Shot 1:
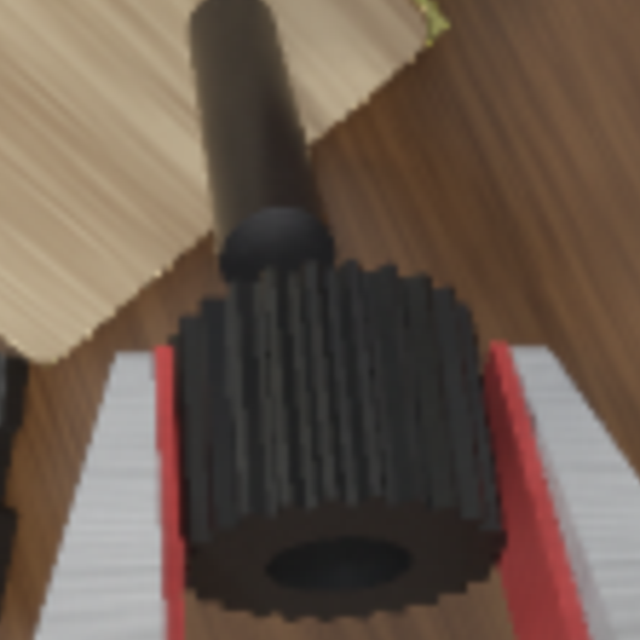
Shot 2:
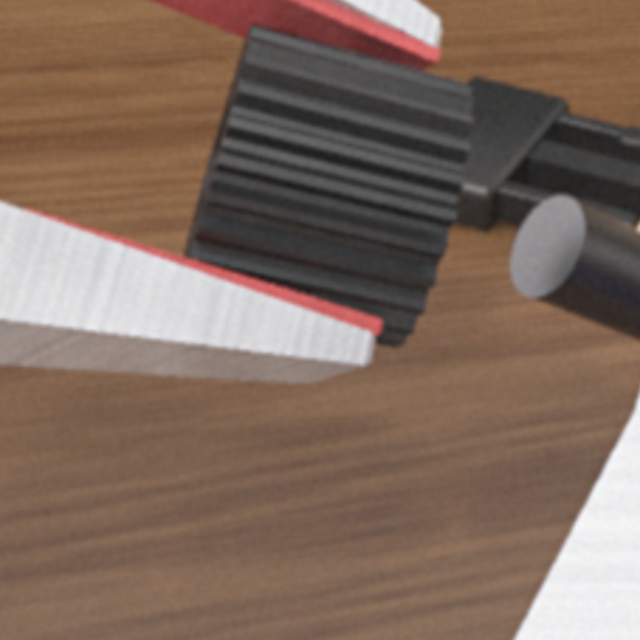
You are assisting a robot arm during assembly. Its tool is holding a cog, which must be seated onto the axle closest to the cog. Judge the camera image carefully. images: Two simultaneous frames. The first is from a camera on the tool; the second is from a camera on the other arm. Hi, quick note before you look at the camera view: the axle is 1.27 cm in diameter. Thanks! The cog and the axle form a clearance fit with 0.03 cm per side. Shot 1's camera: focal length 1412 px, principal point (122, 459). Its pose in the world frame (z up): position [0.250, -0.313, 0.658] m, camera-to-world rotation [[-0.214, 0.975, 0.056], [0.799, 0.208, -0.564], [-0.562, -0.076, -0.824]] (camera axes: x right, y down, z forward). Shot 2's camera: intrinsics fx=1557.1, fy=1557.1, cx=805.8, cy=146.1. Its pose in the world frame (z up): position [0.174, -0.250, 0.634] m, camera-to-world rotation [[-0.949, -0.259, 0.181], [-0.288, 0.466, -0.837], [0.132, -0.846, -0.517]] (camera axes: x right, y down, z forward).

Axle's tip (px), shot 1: (277, 259)
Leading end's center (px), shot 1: (319, 346)
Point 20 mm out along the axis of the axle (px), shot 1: (299, 367)
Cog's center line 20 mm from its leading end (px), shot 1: (336, 533)
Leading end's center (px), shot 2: (431, 214)
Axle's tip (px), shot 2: (547, 246)
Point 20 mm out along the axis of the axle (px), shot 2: (411, 187)
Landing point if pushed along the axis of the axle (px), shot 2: (546, 263)
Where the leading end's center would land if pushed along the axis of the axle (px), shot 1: (299, 256)

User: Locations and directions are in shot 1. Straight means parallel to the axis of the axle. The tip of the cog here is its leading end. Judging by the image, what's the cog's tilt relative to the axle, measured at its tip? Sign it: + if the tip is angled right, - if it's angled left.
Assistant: 6°

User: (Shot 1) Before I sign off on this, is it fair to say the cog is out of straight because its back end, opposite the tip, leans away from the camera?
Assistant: Yes

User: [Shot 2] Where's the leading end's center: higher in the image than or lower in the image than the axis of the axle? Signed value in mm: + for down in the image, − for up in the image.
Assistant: +1.9

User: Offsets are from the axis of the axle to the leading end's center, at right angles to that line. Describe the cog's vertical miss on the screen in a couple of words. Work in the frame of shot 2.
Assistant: Too far down
